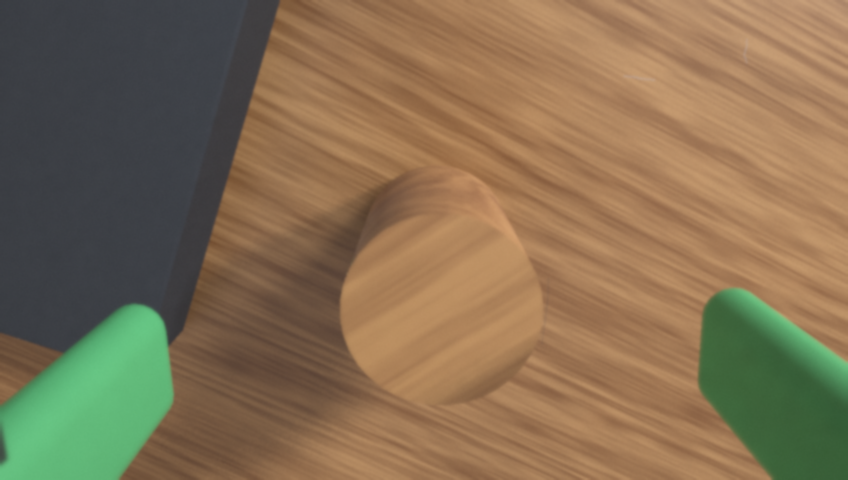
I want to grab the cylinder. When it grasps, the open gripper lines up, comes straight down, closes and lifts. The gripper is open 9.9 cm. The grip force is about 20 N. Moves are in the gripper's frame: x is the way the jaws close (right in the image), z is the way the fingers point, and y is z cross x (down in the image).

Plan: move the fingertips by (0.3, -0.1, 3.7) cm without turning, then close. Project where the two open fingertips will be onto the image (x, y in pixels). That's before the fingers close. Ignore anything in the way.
(236, 291) and (653, 279)

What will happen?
It's held firmly, and lifts cleanly.

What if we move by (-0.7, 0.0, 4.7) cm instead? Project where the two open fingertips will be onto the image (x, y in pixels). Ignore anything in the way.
(208, 285) and (602, 274)
